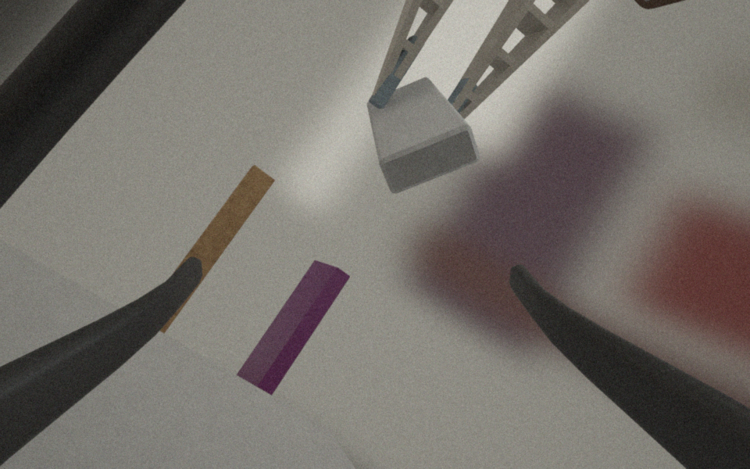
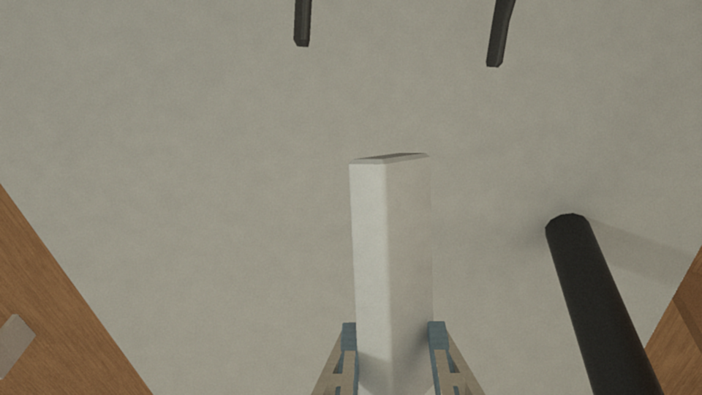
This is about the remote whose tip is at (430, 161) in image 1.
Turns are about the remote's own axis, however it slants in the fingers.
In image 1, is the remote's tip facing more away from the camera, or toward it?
Toward
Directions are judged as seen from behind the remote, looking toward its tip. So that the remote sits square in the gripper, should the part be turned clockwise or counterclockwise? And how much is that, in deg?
31.8° clockwise
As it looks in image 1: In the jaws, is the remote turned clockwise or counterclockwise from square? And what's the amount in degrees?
31.8° clockwise
